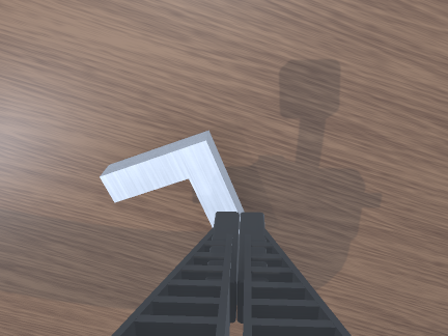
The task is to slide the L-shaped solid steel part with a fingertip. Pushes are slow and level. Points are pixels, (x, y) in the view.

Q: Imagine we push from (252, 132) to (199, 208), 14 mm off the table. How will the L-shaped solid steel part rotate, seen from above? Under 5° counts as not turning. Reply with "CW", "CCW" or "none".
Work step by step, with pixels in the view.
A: In the view, it goes mostly down.
The center of mass is at (190, 185). Projected to the push's height, it's at (189, 189).
The push's line passes right of the center of mass.
Pushing down, right of the center of mass, turns it clockwise.
Answer: CW
